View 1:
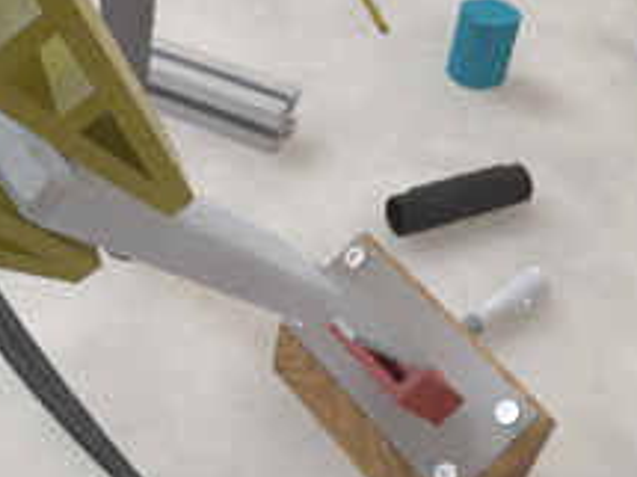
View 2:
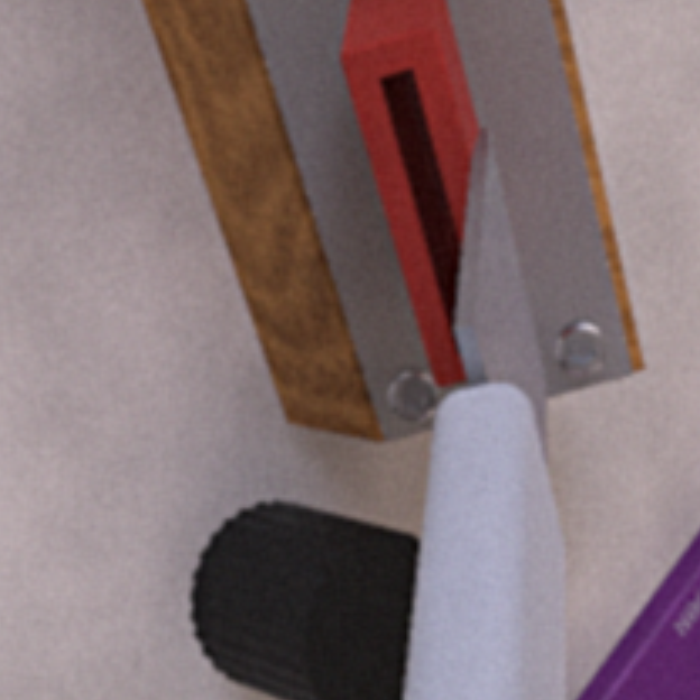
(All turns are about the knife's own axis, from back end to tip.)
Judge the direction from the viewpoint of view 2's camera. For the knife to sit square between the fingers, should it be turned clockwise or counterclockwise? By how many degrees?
clockwise, 14 deg
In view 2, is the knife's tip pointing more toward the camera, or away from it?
away
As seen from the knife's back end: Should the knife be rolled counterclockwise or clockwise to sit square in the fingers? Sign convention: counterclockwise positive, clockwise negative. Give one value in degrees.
-14
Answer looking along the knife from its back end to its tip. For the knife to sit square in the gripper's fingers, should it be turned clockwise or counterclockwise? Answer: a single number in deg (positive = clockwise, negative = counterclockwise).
14
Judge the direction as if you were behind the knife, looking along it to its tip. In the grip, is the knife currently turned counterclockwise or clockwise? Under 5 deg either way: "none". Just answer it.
counterclockwise
